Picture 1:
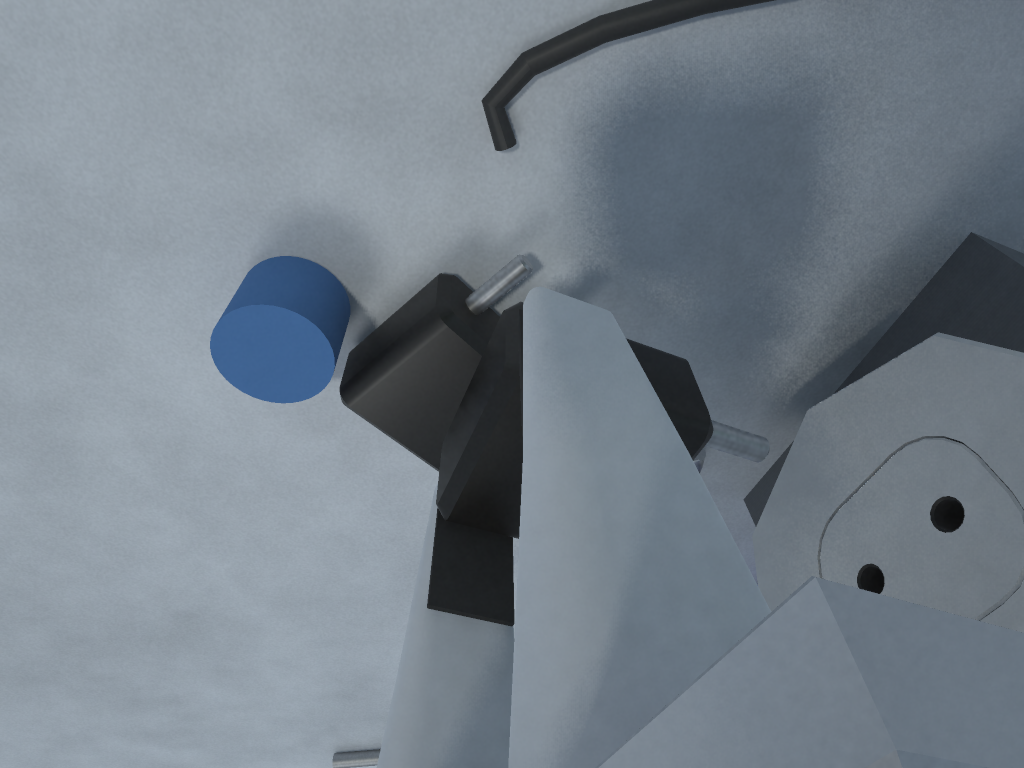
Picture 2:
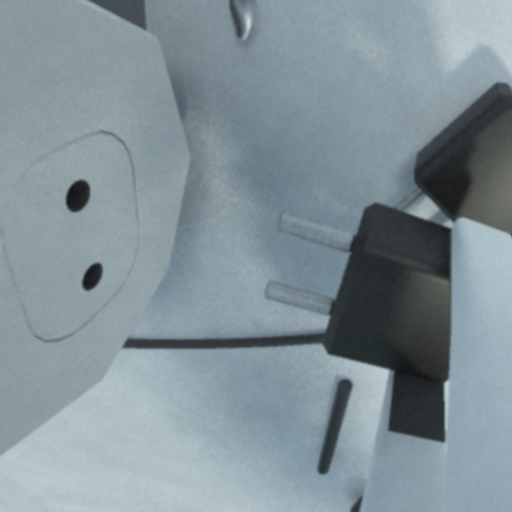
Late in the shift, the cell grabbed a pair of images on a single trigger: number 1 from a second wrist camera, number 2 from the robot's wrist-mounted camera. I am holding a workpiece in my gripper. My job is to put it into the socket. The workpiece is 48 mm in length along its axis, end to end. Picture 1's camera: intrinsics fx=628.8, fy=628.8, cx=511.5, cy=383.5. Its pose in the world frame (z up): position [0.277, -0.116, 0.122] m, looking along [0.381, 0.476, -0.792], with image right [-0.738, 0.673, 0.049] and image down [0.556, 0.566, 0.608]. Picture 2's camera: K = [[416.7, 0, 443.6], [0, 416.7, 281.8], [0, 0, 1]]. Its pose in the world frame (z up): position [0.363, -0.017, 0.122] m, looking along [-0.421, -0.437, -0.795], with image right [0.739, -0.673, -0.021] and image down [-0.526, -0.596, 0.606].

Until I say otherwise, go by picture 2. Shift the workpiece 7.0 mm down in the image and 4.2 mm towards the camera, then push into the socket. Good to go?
No. Tilt the workpiece's rear end 2.5 deg towards the camera, pivoting on its tip. Then make that move, and slide it straight in.
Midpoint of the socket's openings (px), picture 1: (906, 549)
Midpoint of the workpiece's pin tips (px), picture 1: (729, 487)
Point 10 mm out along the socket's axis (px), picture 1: (861, 538)
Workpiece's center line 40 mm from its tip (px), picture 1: (517, 424)
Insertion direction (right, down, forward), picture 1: [0.94, 0.25, 0.25]
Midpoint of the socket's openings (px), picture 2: (86, 239)
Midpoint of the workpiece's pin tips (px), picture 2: (272, 256)
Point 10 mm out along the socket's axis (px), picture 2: (143, 255)
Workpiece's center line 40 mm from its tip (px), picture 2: (444, 308)
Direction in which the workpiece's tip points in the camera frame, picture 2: [-0.93, -0.29, -0.24]
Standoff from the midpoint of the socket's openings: 31.8 mm
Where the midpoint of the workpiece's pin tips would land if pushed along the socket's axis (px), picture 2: (111, 208)
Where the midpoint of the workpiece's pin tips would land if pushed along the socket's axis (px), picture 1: (874, 523)
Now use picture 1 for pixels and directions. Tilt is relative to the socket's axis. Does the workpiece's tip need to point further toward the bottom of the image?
No
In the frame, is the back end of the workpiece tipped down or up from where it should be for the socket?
up
